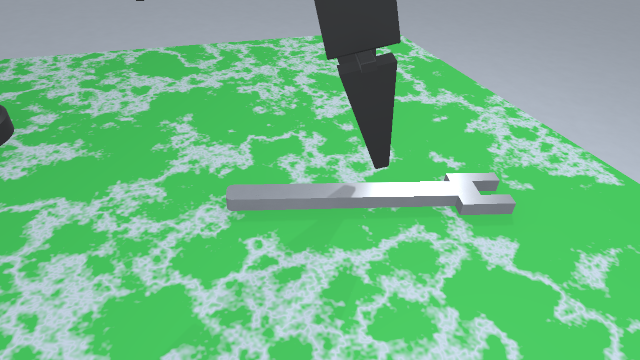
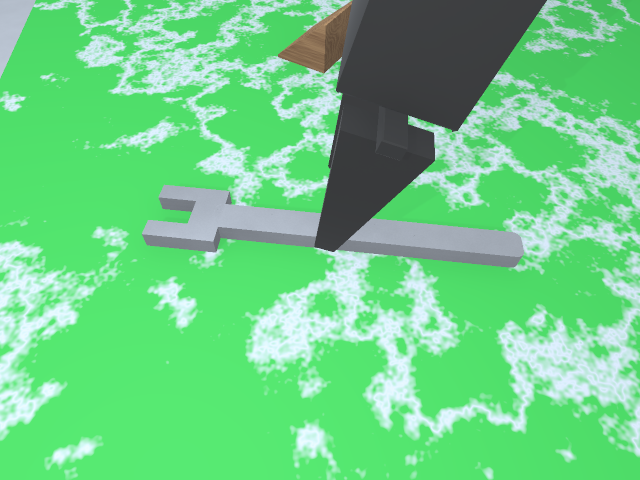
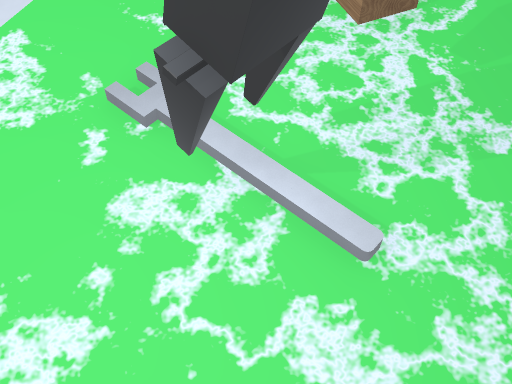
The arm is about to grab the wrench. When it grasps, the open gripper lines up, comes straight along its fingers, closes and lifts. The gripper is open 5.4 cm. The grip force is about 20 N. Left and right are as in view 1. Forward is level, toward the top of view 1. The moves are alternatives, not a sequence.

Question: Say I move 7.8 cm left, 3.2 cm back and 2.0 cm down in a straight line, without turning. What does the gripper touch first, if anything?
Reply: Nothing

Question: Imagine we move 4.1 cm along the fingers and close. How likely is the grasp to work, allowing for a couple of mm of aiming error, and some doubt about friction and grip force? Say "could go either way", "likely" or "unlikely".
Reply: likely

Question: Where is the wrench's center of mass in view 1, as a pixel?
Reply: (382, 194)
